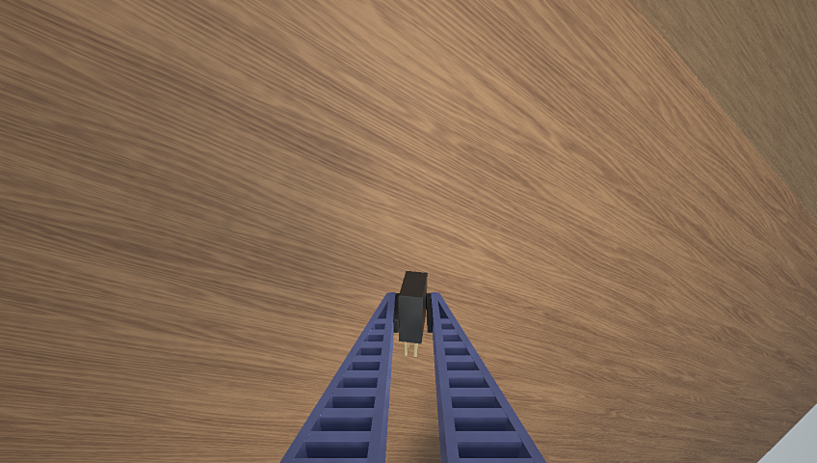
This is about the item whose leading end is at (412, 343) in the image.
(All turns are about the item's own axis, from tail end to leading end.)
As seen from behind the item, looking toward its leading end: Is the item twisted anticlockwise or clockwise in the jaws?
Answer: clockwise

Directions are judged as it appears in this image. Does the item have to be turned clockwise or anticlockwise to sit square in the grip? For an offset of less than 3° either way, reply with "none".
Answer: anticlockwise

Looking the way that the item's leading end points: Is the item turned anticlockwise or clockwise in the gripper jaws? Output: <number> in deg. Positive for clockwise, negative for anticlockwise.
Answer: 8
